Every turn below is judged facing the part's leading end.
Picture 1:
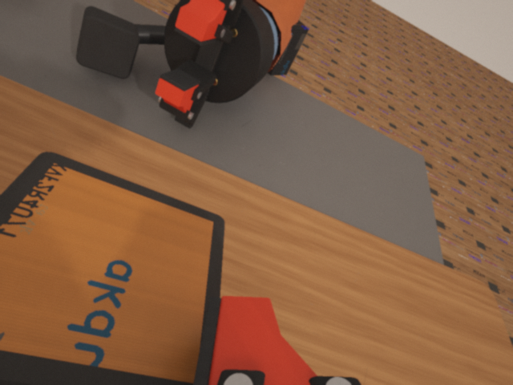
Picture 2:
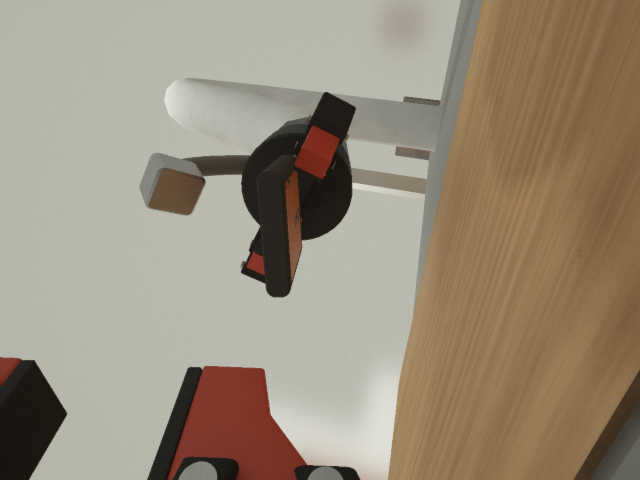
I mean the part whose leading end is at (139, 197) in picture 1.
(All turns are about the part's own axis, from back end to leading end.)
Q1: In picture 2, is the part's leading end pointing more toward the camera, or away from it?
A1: toward
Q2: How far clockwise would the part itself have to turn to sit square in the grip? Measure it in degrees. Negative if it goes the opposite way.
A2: 28
